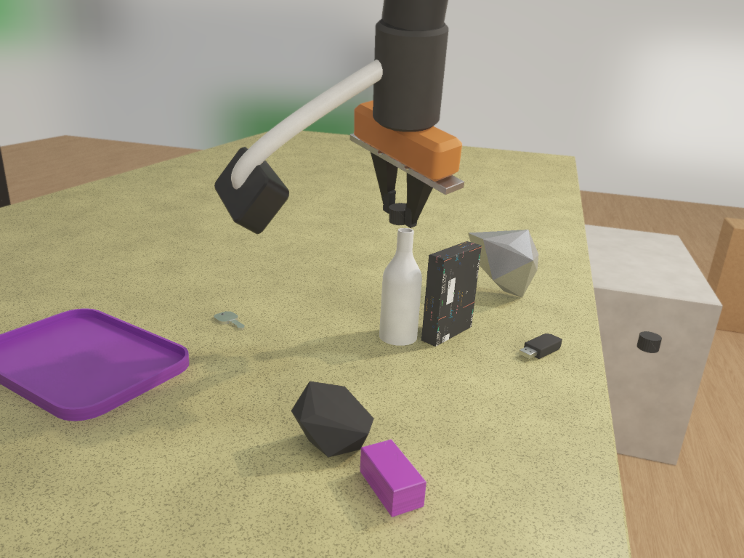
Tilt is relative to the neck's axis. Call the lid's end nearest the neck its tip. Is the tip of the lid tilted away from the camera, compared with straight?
Yes
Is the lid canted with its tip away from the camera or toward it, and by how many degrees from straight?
Tip away from the camera, 7°
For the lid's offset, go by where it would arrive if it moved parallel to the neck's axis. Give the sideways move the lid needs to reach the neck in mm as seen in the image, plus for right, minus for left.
+5.5 mm
